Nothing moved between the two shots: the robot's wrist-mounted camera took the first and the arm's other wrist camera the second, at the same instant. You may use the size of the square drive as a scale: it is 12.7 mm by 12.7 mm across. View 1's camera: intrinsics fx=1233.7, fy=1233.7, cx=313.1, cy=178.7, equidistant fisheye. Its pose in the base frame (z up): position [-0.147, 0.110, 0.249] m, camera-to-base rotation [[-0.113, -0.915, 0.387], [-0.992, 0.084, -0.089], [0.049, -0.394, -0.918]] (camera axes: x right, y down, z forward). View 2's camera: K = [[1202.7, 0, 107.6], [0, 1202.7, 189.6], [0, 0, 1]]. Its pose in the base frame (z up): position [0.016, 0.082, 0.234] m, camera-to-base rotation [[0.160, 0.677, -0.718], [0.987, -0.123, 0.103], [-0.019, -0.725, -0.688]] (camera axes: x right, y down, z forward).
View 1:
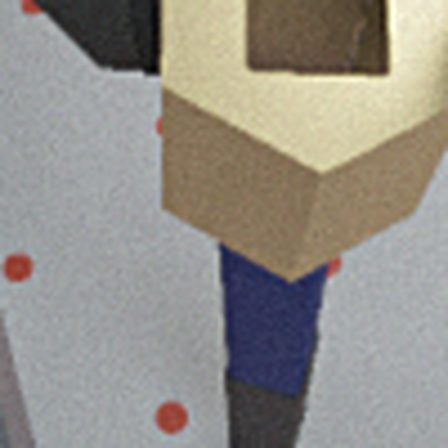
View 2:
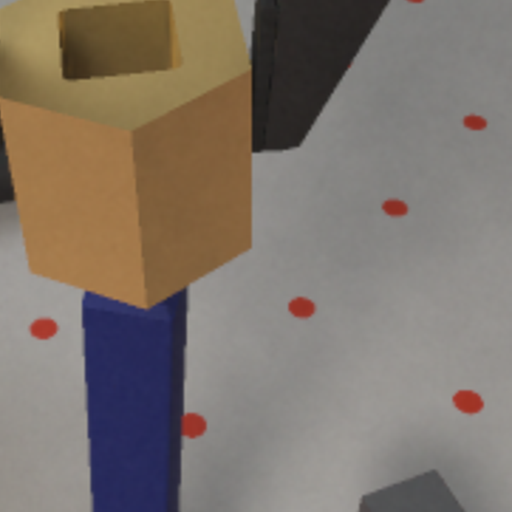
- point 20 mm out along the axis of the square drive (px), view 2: (136, 163)
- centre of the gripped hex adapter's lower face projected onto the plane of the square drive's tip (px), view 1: (284, 189)
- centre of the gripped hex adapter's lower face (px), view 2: (135, 216)
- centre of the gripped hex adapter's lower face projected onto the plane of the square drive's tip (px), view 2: (135, 281)

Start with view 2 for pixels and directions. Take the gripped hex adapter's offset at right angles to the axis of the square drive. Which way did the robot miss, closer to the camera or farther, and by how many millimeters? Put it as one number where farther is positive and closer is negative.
-1.6 mm
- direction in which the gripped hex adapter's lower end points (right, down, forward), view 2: [0.08, 0.71, 0.70]
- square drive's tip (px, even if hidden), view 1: (282, 201)
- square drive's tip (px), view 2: (136, 272)

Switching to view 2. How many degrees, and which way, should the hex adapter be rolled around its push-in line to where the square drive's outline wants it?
17.4° clockwise.

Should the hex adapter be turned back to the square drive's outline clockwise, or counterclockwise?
clockwise
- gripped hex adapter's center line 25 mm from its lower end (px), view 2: (120, 62)
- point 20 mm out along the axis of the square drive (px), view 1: (287, 128)
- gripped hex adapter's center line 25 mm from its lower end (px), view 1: (313, 30)
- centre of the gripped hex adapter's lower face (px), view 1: (287, 146)
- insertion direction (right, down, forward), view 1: [-0.05, 0.39, 0.92]

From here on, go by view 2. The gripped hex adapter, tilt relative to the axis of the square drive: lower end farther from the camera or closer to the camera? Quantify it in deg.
farther, 0.8 deg

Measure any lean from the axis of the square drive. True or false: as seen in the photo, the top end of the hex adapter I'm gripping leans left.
True
